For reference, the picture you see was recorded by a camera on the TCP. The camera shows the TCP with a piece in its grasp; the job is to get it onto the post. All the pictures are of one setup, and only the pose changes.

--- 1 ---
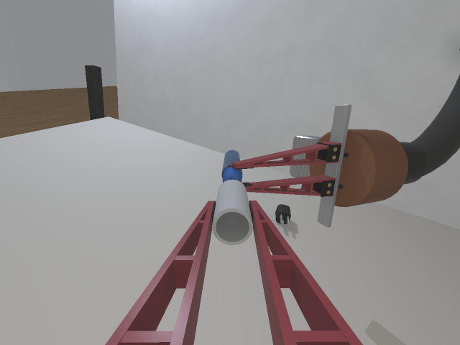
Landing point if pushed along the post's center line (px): (232, 183)

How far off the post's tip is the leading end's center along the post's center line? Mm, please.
Can't tell exactly at this size: probably 11 to 29 mm. A closer look would help.

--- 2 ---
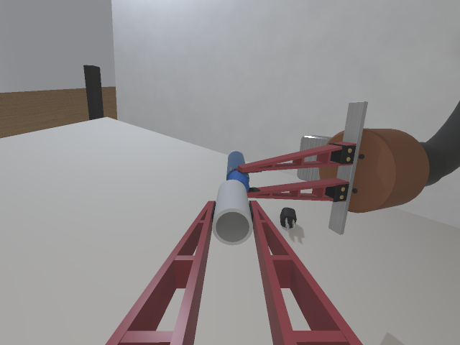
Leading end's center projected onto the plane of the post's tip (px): (232, 191)
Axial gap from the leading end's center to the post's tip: 3.9 mm
